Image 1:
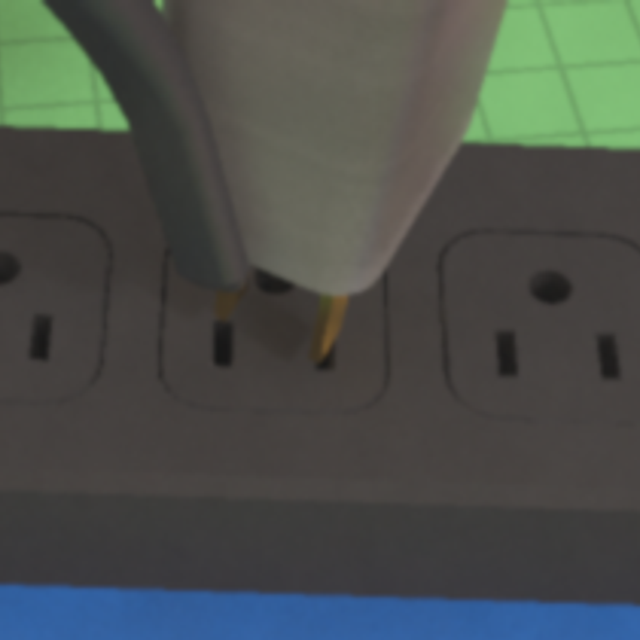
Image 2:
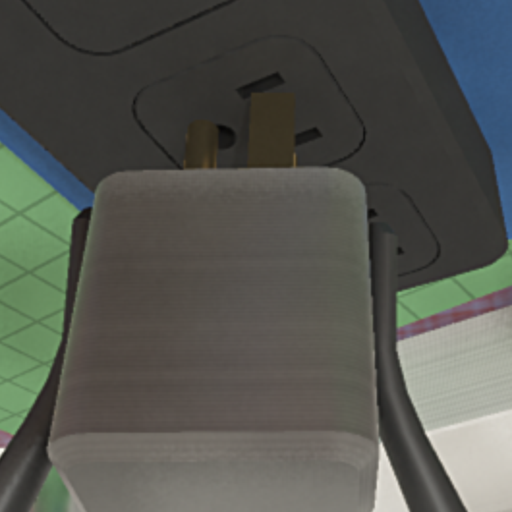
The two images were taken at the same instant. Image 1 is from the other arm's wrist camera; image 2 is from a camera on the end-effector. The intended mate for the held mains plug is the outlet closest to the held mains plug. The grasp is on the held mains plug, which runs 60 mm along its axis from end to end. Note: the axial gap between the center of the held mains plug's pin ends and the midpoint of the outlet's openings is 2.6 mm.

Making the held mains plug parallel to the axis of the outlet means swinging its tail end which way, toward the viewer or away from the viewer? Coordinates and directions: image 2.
Away
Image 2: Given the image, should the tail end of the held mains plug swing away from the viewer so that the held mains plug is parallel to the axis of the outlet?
Yes
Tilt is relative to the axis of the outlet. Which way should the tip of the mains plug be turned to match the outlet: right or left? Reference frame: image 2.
Left
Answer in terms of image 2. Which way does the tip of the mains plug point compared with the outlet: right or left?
Right
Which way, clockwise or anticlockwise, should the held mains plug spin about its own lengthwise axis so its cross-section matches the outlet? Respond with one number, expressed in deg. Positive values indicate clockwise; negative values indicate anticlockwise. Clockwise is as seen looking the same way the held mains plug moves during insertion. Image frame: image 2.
-25
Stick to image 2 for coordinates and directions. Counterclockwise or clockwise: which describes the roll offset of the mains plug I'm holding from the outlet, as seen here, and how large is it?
Clockwise, 25°.
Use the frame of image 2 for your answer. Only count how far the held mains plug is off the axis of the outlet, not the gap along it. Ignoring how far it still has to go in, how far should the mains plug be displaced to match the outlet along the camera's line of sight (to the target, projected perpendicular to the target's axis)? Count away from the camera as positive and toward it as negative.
+2.0 mm
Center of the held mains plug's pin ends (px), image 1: (295, 297)
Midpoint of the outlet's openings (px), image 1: (274, 313)
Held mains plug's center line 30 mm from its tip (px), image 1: (332, 78)
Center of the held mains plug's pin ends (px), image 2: (241, 128)
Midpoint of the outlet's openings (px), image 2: (251, 124)
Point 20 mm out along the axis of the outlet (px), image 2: (249, 226)
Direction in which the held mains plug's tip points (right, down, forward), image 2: [0.01, -0.81, 0.58]
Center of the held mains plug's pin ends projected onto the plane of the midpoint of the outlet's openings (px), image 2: (242, 115)
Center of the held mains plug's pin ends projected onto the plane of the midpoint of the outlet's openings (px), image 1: (293, 312)
